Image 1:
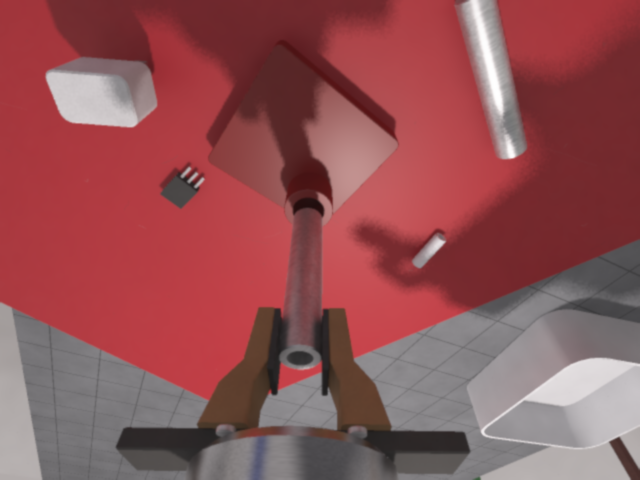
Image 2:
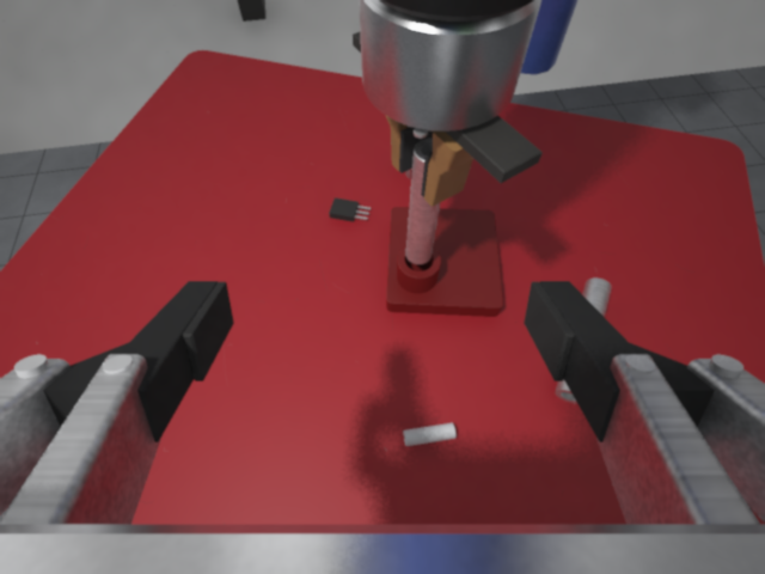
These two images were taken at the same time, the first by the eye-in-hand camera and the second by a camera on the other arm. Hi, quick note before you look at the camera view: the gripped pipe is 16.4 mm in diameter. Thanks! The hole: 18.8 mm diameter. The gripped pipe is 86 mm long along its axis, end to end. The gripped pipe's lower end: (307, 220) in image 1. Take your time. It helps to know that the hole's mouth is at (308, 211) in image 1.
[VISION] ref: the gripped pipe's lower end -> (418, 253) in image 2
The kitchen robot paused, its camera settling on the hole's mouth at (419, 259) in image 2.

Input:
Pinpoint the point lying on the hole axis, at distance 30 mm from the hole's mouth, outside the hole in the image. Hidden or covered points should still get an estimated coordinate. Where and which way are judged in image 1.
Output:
(306, 244)
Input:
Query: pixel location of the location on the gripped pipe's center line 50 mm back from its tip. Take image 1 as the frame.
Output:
(304, 286)
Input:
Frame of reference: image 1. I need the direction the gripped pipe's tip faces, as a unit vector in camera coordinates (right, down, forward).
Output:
[0.01, -0.64, 0.77]
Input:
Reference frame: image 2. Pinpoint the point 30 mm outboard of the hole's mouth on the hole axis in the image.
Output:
(422, 230)
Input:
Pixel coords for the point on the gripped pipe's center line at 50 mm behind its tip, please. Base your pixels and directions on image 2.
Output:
(425, 201)
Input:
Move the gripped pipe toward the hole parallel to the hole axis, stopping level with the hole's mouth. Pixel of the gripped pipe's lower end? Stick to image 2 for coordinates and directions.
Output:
(417, 259)
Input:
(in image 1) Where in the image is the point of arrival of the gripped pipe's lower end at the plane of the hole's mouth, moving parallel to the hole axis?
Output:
(308, 212)
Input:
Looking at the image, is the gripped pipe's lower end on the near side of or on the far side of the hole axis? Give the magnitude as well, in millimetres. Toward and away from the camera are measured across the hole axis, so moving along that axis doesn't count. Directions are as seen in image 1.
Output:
far side, 1.0 mm
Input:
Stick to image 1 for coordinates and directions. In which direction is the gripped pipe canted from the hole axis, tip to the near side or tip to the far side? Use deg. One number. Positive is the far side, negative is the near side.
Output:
0
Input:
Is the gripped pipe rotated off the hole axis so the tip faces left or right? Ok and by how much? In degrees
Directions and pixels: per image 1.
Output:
left, 1°
